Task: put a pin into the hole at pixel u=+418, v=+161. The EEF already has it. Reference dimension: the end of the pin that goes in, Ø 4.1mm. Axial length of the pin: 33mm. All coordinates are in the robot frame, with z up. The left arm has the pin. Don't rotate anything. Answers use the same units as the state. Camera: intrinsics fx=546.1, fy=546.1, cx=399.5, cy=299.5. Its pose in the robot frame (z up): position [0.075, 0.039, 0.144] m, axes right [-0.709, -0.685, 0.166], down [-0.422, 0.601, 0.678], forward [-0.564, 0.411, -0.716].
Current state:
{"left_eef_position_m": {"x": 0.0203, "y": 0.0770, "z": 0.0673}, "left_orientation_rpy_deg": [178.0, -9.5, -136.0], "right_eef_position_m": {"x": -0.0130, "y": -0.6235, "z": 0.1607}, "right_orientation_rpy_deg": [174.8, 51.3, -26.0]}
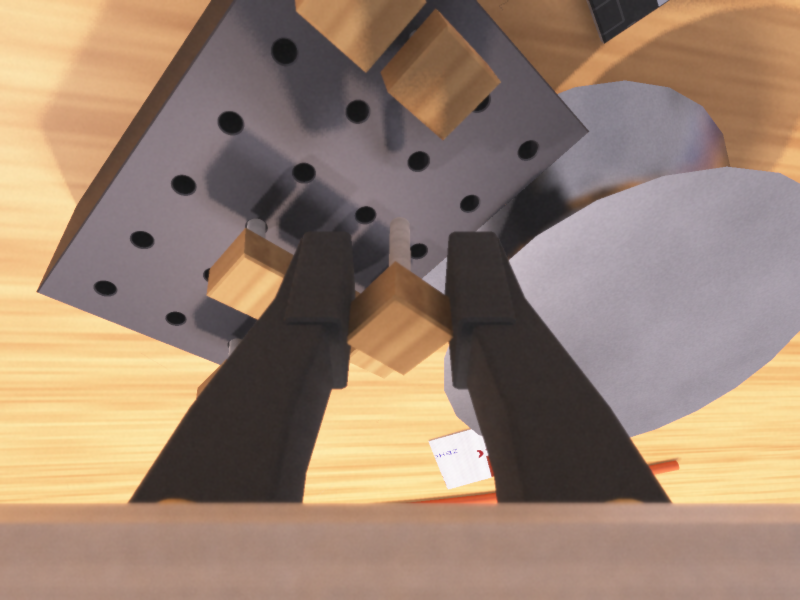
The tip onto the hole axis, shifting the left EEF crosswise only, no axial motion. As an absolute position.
{"x": 0.0195, "y": 0.0681, "z": 0.0673}

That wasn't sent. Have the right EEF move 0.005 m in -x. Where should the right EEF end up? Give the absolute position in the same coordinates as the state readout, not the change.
{"x": -0.0180, "y": -0.6235, "z": 0.1607}
